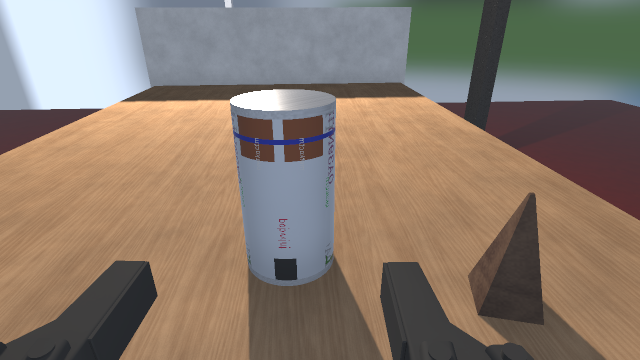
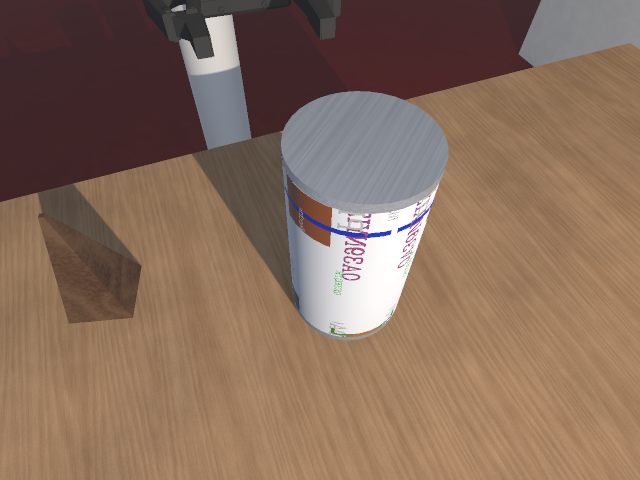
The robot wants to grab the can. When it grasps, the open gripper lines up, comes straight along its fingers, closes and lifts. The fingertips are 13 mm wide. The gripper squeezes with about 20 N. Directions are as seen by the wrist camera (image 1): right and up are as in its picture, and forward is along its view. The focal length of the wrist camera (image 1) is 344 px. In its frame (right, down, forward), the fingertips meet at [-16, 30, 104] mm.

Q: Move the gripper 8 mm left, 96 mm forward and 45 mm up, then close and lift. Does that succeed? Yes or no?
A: No

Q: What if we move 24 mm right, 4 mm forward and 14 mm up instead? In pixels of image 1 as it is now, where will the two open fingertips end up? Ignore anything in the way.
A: [235, 230] and [454, 231]

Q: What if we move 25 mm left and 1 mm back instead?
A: [70, 279] and [298, 280]

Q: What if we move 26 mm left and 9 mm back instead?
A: [44, 287] and [292, 289]

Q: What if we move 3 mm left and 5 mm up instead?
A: [145, 262] and [372, 263]

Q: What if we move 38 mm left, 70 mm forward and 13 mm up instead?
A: [145, 212] and [281, 213]

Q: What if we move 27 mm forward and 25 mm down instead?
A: [188, 322] and [368, 323]

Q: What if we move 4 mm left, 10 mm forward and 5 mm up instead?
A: [156, 256] and [364, 257]

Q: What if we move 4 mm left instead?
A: [141, 278] and [368, 279]
